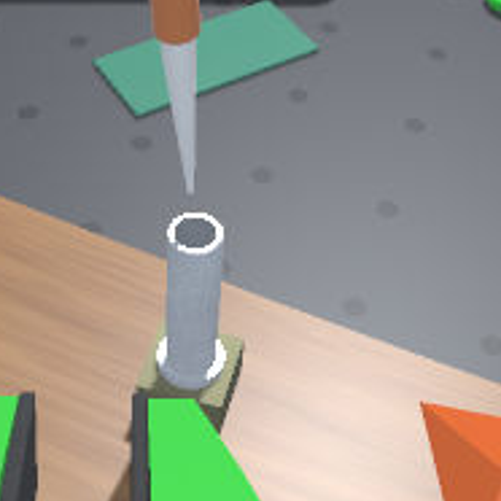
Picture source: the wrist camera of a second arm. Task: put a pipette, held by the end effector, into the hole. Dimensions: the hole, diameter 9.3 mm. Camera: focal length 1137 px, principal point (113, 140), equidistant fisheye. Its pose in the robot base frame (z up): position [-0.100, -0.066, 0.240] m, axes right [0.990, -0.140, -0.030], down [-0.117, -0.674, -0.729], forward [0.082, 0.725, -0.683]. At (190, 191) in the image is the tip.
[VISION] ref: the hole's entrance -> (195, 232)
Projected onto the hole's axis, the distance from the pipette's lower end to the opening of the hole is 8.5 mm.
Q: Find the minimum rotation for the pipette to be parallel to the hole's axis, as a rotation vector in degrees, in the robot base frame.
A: [-1, 5, 0]
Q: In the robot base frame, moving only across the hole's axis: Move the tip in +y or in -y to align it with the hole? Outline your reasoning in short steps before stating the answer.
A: Move right ≈ 1.3 mm, along [0.98, -0.21, 0.00]
Move away from the camera ≈ -3.8 mm, along [0.21, 0.98, 0.00]
y: 1.3 × -0.21 + -3.8 × 0.98 = -4.0 mm
Answer: -y
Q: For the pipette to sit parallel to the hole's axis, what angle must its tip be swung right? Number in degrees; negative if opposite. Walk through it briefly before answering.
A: Tip at (190, 191)
30 mm back along its center line: (182, 86)
If it were straight, that would be at (193, 82)
The difference has a component of 11.3 px left
At about 5.22 px/mm, that's 11.3 / 5.22 = 2.2 mm
Its rear end leans asin(2.2 / 30) = 4° that way, so its tip points right
Answer: -4
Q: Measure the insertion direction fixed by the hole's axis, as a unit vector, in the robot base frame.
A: [0.00, 0.00, -1.00]
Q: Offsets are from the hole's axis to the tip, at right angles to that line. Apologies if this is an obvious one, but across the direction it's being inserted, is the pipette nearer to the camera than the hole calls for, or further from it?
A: further
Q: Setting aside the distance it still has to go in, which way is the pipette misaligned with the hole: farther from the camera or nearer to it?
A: Farther
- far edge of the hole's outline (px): (196, 216)
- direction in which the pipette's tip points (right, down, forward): [0.10, 0.70, 0.70]
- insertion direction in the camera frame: [0.03, 0.73, 0.68]
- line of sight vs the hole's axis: 42 degrees
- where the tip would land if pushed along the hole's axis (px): (190, 219)
